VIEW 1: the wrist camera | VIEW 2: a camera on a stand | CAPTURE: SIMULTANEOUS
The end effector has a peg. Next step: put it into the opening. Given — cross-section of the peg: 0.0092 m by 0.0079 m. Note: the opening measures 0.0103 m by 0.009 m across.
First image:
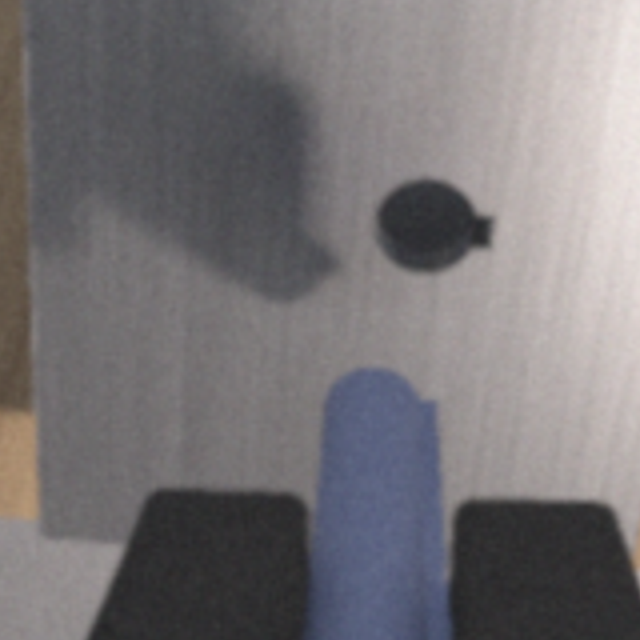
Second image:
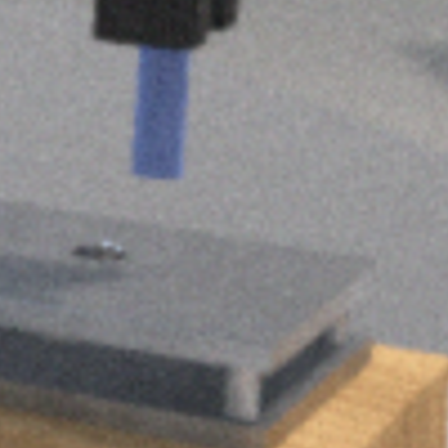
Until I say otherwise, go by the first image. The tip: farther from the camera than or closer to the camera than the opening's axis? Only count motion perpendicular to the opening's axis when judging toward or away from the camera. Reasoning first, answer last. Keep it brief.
The first image: tip at [372, 408], opening at [426, 227]
The second image: tip at [156, 174], opening at [98, 252]
Let g be the gap along the axis, d the offset away from the first image's camera, and s the offset to the right in the first image
s ≈ -4.5 mm
In the first image it looks 14.6 mm out along the axis: 0.42 g + 0.91 d + 0.04 s = 14.6
In the second image it looks 12.7 mm out along the axis: 0.97 g - 0.05 d + 0.23 s = 12.7
Solving: g = 14.6 mm, d = 9.5 mm
Answer: farther
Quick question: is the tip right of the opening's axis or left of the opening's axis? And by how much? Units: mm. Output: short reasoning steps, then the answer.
Tip at [372, 408], opening at [426, 227]
Gap along the axis ≈ 14.7 mm
Pushed straight in, it lands at [376, 322]
Its miss has a component of 49.5 px left
Scale that way ≈ 11.11 px/mm
Offset = 49.5 / 11.11 = 4.5 mm
Answer: 4.5 mm left
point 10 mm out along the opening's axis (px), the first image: [428, 278]
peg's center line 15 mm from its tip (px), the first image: [369, 522]
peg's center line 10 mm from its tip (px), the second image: [160, 110]
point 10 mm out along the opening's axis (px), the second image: [101, 190]
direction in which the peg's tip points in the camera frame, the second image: [-0.06, 1.00, 0.04]
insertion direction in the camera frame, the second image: [-0.05, 1.00, 0.05]
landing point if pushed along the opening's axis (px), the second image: [151, 267]
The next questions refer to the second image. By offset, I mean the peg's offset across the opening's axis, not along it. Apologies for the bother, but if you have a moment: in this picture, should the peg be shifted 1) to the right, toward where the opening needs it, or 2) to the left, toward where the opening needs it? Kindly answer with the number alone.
2
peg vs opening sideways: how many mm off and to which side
8.4 mm, right
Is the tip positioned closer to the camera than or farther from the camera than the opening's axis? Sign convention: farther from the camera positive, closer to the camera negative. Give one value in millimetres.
-6.5
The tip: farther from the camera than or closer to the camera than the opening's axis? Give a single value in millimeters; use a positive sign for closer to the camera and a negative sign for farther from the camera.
6.5
